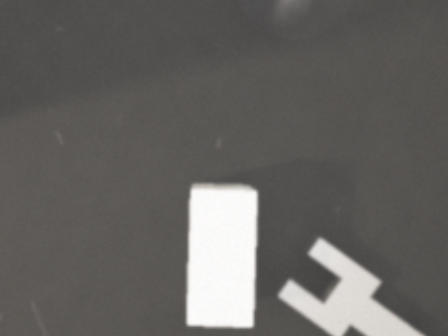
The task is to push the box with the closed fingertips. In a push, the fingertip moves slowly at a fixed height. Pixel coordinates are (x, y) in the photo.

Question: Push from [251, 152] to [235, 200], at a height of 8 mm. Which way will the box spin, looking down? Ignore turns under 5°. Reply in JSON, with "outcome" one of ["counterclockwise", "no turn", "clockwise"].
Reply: {"outcome": "no turn"}
